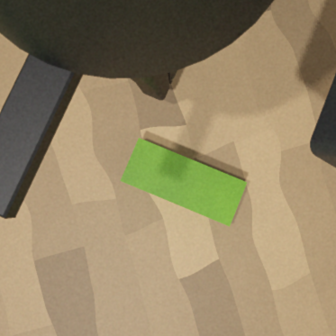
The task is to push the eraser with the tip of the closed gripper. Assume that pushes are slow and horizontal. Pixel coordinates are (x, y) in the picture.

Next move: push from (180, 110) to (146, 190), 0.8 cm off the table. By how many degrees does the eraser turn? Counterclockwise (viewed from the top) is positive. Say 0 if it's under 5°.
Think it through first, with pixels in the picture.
In the picture, it goes mostly down.
The center of mass is at (183, 182).
The push's line passes left of the center of mass.
Pushing down, left of the center of mass, turns it counterclockwise.
Answer: 50
